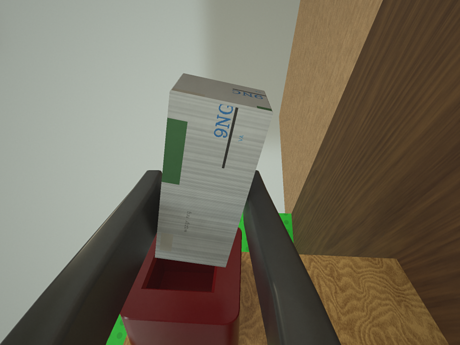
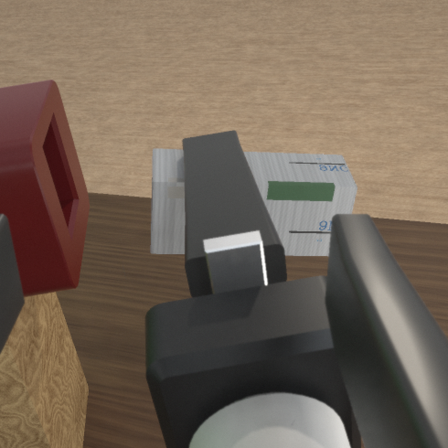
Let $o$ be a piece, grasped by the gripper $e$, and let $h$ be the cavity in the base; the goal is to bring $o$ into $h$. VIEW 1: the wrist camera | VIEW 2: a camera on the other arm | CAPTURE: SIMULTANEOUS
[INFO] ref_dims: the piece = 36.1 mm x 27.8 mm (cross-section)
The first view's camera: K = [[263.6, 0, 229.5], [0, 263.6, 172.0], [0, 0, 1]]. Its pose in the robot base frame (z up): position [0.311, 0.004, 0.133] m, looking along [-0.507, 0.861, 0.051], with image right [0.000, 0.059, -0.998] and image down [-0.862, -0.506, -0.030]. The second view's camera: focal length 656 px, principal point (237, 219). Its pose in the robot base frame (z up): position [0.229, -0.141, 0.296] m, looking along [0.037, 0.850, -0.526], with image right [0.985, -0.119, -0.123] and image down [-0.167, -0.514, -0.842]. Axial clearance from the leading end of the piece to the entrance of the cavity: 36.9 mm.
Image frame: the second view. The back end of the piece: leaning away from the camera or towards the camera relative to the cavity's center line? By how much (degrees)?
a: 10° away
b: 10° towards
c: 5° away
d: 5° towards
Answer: c

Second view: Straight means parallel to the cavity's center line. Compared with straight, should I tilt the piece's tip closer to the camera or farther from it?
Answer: Farther from the camera.

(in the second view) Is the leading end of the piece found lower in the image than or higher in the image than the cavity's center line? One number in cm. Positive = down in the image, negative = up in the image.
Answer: 1.7

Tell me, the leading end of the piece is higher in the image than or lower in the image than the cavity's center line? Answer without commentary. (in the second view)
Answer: Lower

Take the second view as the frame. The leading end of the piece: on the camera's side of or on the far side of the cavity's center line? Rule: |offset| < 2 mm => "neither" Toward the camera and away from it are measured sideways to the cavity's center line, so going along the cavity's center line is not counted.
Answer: Camera's side

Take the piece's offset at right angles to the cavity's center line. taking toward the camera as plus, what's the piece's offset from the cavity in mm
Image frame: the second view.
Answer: +7 mm

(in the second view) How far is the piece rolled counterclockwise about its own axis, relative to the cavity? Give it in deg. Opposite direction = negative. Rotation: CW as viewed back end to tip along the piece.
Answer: 3

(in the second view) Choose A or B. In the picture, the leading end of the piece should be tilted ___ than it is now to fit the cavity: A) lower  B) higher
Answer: A

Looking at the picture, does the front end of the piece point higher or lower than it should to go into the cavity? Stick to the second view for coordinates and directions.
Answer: higher
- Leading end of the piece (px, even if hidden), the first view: (193, 242)
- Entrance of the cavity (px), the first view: (183, 266)
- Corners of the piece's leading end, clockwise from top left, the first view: (166, 220), (225, 229), (224, 267), (155, 257)
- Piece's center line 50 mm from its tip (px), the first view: (208, 166)
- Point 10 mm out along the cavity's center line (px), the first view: (182, 255)
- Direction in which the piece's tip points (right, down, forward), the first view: [-0.21, 0.83, 0.52]
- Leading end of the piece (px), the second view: (151, 200)
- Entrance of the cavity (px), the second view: (62, 175)
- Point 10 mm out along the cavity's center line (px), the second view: (85, 172)
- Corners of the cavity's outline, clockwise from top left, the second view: (54, 117), (77, 198), (71, 235), (44, 149)
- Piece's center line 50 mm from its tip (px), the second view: (265, 203)
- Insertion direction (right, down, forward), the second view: [-0.99, 0.17, -0.04]
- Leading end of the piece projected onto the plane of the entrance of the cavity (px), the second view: (66, 215)
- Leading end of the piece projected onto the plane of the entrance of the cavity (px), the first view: (197, 285)

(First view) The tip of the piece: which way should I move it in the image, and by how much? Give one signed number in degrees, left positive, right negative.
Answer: -11°

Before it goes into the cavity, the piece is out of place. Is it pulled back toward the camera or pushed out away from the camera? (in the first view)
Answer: Pulled back

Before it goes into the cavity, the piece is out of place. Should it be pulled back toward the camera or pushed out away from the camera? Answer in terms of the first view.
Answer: Pushed out
